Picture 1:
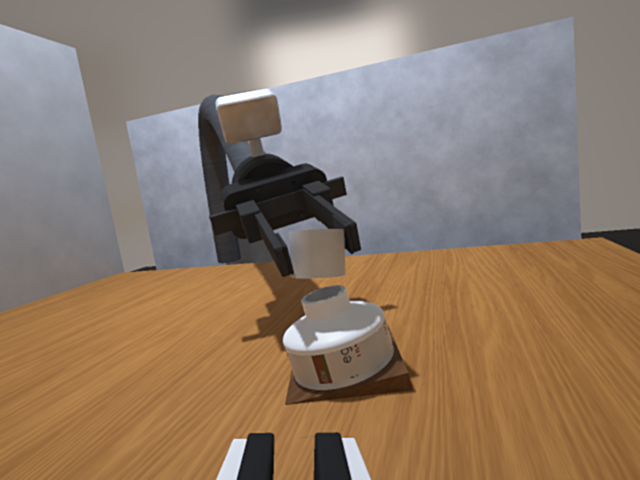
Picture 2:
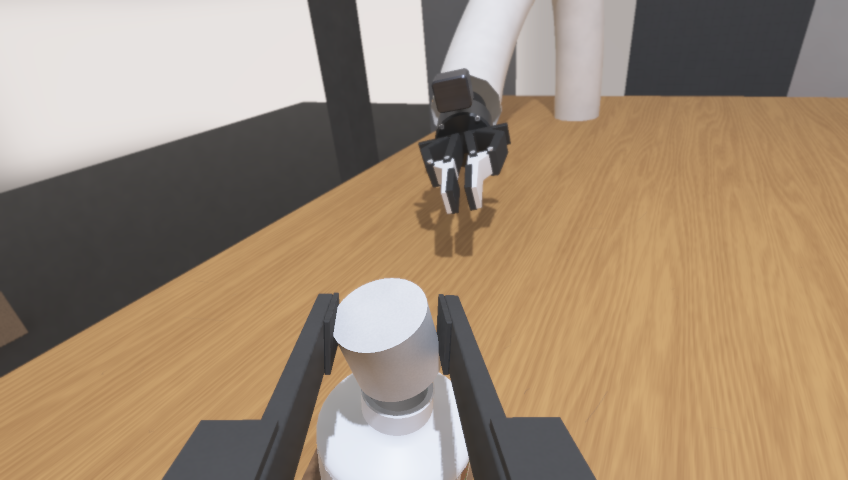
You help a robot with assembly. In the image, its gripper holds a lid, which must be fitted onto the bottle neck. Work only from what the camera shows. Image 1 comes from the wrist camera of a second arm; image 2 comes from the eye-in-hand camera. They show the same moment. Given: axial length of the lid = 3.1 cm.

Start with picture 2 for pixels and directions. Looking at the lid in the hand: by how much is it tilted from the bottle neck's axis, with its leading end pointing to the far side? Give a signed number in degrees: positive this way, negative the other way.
7
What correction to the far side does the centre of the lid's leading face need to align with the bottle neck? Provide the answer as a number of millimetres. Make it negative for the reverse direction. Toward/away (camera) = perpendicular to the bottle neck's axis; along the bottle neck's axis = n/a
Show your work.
Picture 2: leading end at [398, 362], bottle neck at [398, 385]
Picture 1: leading end at [318, 276], bottle neck at [323, 293]
Let g be the gap along the axis, d the offset away from picture 2's camera, and s the offset to the right in picture 2
s ≈ -0.1 mm
In picture 2 it looks 9.5 mm out along the axis: 0.66 g + 0.75 d = 9.5
In picture 1 it looks 12.3 mm out along the axis: 0.96 g - 0.27 d - 0.04 s = 12.3
Solving: g = 13.1 mm, d = 1.1 mm
Answer: -1.1
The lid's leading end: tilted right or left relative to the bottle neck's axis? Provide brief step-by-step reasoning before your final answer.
Leading end at [398, 362]
30 mm back along its center line: [379, 313]
If it were straight, that would be at [401, 306]
The difference has a component of 21.1 px left
At about 2.62 px/mm, that's 21.1 / 2.62 = 8.1 mm
Its rear end leans asin(8.1 / 30) = 16° that way, so its leading end points right
Answer: right
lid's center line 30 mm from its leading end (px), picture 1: [316, 231]
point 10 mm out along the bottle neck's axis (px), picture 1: [319, 280]
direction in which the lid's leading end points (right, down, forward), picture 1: [0.04, 1.00, -0.02]
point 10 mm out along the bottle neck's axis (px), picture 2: [398, 369]
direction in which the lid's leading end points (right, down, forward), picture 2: [0.21, 0.78, 0.59]
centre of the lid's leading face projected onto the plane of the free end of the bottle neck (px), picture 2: [398, 383]
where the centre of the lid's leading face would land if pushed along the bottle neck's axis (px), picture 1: [323, 294]
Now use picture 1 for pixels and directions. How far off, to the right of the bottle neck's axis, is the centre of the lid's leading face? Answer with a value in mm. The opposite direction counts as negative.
0.2
